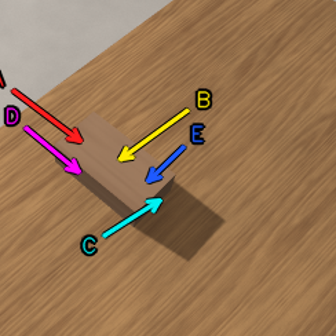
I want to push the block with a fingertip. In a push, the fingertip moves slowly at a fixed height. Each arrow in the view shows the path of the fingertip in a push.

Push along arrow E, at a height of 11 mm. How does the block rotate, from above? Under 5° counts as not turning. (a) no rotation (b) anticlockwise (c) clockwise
c
